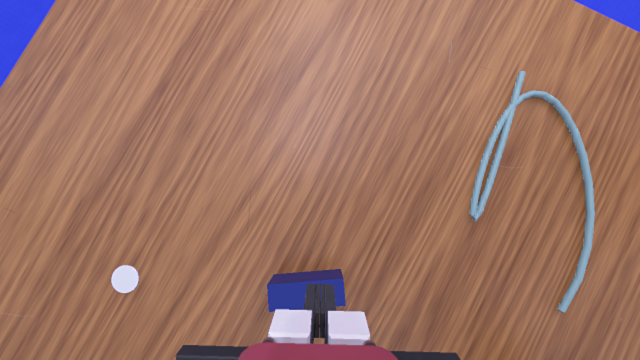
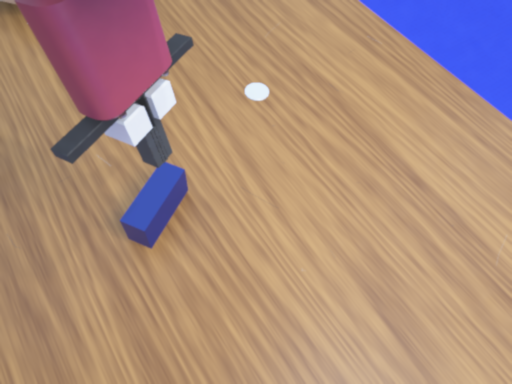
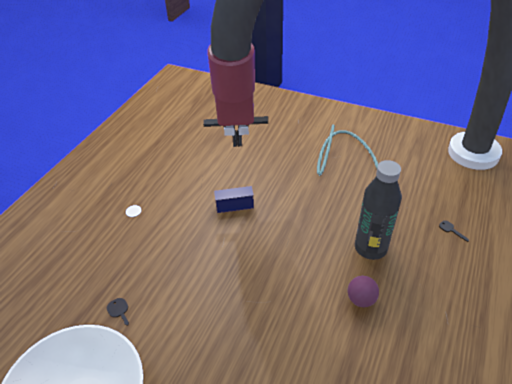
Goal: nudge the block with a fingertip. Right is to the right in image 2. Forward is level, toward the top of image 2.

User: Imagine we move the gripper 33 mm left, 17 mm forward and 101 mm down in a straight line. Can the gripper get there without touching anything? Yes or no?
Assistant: No
